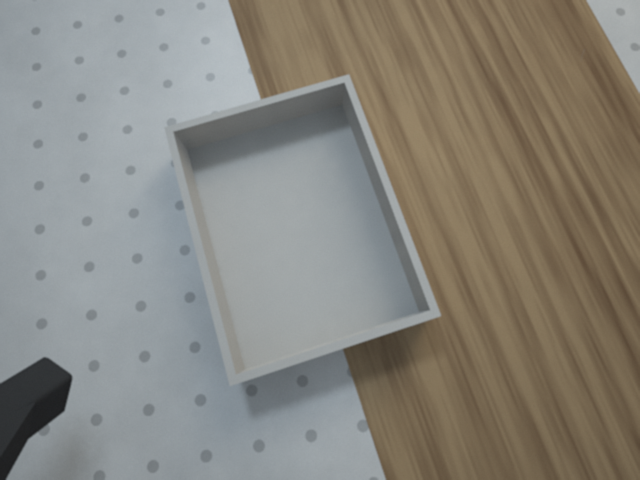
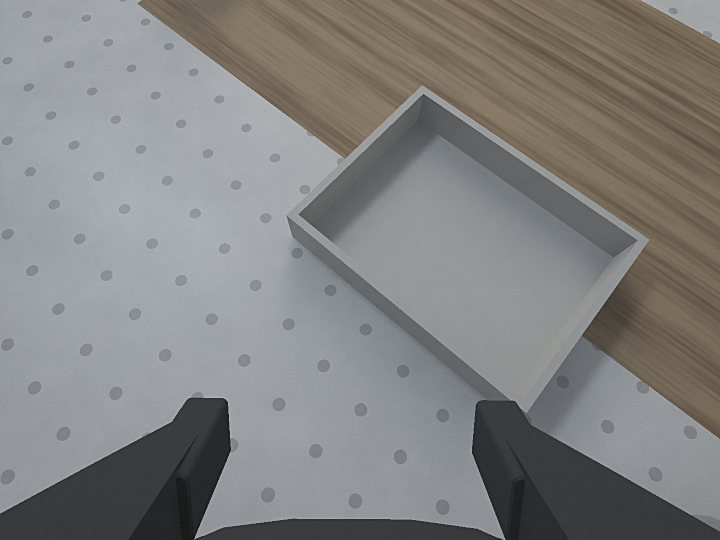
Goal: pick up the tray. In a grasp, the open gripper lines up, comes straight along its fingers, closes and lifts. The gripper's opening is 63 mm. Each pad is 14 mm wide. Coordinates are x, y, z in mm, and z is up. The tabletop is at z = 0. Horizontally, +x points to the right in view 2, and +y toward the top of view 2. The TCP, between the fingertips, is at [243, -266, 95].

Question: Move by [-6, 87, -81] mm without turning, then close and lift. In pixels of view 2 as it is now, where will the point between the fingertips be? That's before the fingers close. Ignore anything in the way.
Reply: [341, 245]

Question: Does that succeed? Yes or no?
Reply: Yes
